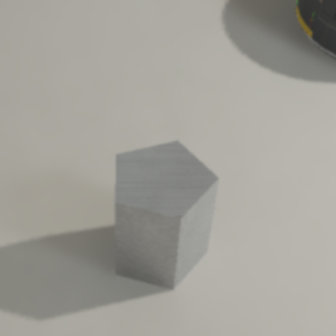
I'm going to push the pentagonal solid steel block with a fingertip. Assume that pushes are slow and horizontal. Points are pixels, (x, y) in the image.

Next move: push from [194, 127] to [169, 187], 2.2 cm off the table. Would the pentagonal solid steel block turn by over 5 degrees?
No.

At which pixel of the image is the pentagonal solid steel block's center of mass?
[159, 217]

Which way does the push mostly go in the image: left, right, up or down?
down
